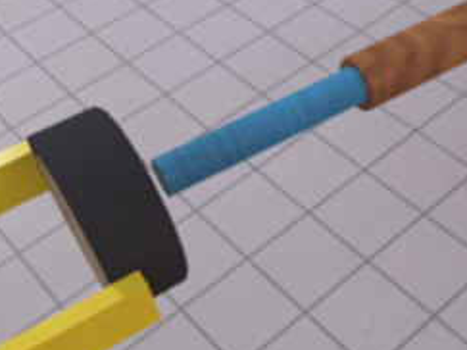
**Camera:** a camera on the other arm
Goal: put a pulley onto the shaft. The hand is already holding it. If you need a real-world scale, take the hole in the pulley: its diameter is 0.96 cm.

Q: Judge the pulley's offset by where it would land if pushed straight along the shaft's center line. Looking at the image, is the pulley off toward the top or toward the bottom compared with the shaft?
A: It's off toward the bottom of the image.
